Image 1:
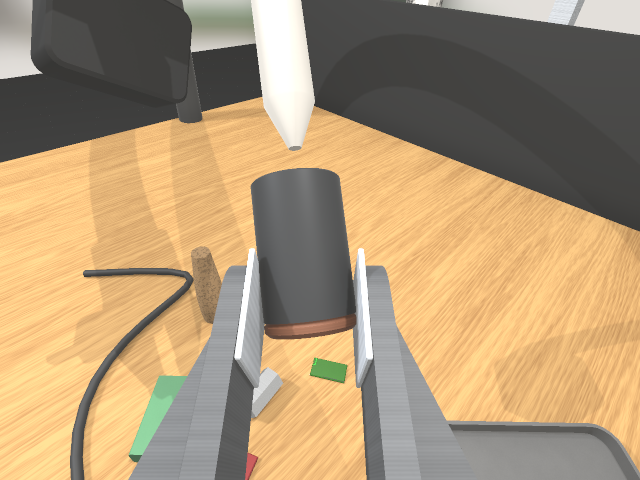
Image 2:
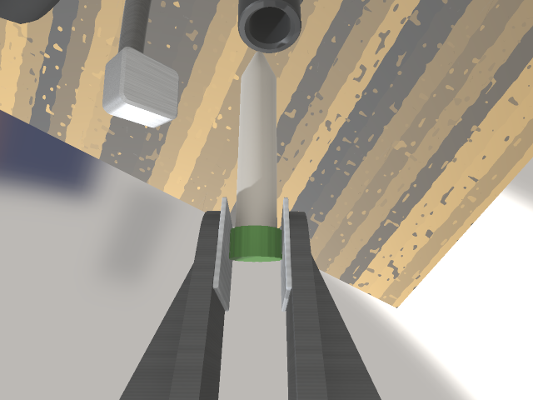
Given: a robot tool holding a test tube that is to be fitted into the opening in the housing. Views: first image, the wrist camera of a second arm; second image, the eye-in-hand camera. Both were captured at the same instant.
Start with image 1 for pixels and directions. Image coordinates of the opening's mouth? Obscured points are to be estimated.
(295, 182)

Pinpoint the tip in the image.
(295, 148)

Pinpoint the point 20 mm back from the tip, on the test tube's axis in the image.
(284, 63)

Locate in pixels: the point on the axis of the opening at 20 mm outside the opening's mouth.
(286, 102)

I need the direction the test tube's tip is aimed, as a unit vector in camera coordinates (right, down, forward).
[0.13, 0.99, -0.11]

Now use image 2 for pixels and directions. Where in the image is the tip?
(259, 54)

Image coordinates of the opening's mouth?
(269, 29)

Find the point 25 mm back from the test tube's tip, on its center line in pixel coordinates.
(258, 119)

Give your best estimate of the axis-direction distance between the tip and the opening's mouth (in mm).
6.0

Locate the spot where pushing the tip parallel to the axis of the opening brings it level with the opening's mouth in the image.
(259, 40)

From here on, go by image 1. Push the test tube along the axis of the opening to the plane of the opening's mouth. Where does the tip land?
(298, 174)

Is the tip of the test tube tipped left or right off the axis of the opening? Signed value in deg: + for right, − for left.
0.8

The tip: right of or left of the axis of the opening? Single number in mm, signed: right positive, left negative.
0.8

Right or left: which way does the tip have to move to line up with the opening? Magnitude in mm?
0.8 mm left

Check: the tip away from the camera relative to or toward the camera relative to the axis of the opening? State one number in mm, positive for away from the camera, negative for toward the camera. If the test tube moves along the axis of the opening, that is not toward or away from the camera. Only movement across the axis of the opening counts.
-5.6

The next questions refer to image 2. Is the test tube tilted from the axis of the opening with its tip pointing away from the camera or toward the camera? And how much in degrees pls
0.3 degrees away
